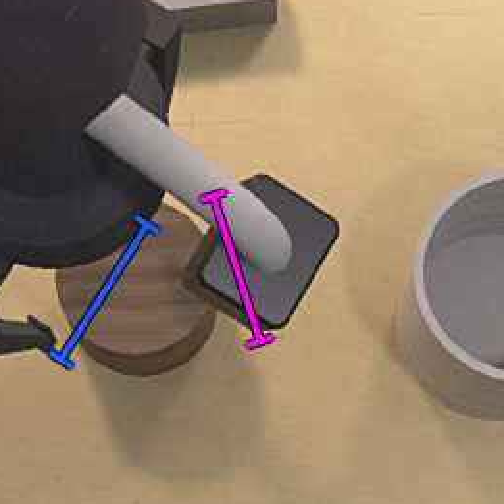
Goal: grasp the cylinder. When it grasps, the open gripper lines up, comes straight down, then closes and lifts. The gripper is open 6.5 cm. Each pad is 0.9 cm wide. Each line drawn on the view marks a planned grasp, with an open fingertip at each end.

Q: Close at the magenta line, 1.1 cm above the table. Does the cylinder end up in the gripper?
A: No
